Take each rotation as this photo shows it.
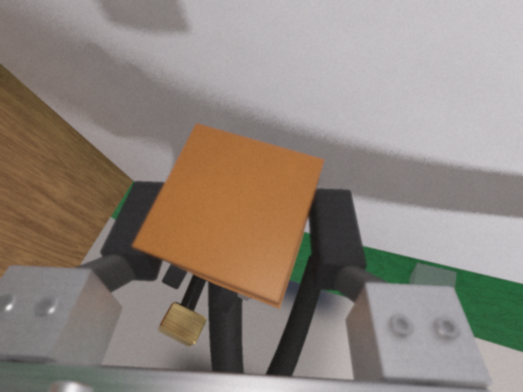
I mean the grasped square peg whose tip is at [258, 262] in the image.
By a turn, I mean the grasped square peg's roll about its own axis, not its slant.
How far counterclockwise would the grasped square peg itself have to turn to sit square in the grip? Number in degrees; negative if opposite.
17
